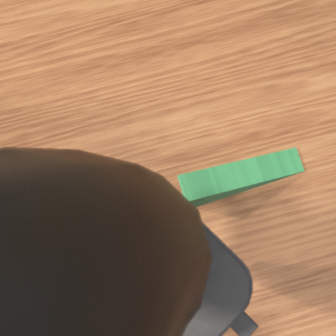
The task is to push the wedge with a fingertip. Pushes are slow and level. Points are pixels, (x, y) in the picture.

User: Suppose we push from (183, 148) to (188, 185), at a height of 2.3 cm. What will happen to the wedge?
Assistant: It slides, and turns counterclockwise by about 20° (seen from above).

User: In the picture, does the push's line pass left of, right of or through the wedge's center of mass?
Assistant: Left of it

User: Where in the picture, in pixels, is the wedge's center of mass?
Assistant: (227, 180)
